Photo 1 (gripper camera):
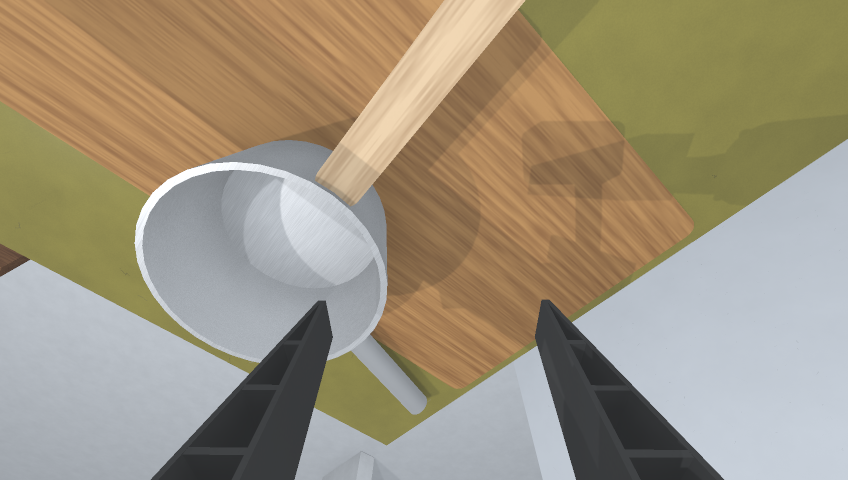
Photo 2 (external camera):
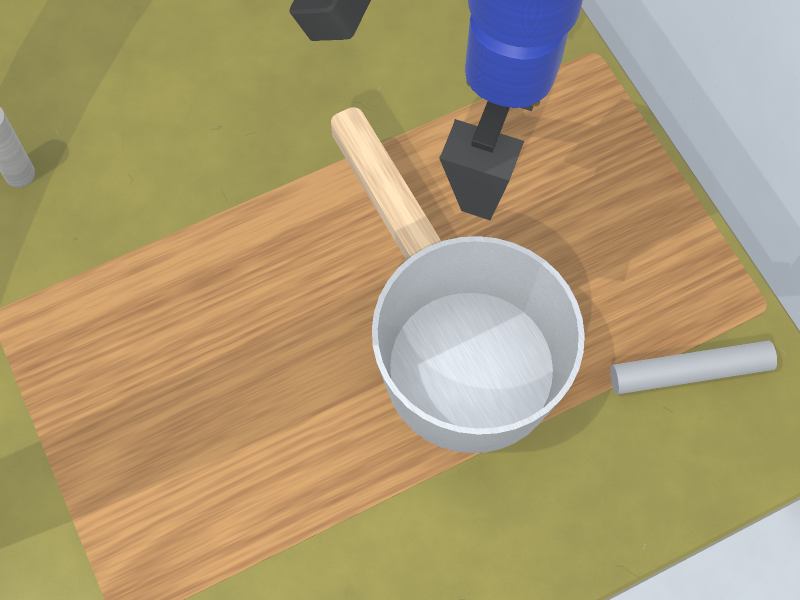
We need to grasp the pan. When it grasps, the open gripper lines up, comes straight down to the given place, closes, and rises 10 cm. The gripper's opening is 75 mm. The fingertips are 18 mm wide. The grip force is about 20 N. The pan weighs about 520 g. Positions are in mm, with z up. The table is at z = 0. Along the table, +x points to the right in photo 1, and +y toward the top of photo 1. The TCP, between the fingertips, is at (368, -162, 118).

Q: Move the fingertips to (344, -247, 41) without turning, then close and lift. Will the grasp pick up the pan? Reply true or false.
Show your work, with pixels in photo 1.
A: Open fingertips: (339, 335) and (452, 335)
Their height above the table: 41 mm
Way in: a finger hits the pan at (326, 354).
Answer: false

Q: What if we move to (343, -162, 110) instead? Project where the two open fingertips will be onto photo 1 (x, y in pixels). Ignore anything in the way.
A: (270, 303) and (466, 302)

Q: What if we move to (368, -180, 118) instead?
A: (335, 352) and (530, 352)
